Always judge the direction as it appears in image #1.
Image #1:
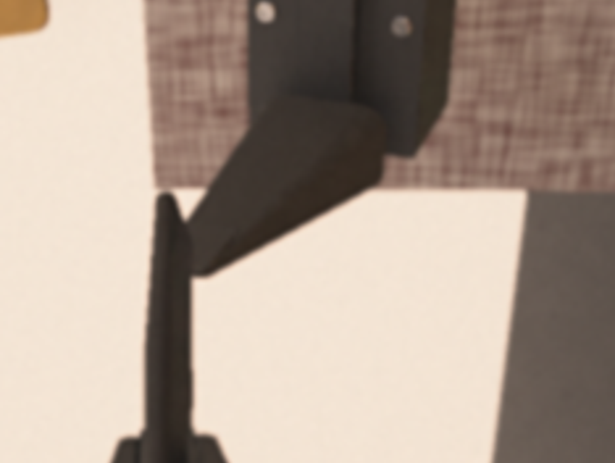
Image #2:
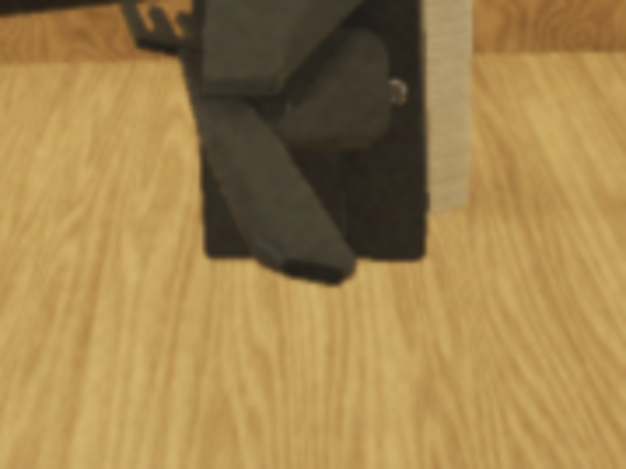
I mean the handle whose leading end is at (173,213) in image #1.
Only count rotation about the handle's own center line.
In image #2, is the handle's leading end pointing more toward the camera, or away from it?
toward
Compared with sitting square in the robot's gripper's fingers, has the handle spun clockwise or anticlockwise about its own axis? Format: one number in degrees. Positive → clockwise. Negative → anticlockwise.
-16
